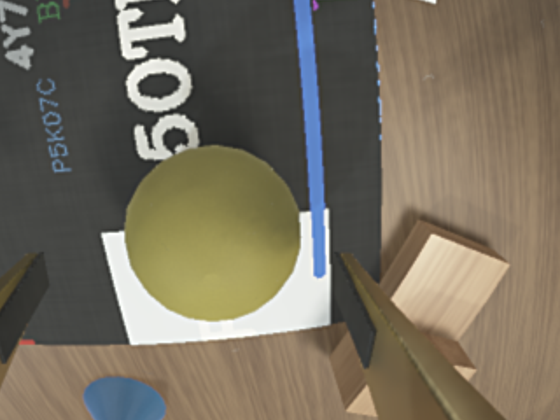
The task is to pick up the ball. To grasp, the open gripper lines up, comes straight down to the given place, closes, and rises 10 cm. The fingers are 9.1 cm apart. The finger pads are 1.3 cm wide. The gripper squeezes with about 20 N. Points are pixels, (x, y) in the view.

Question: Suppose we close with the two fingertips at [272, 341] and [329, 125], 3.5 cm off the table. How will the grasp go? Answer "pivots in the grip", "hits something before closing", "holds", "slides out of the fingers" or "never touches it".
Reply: slides out of the fingers
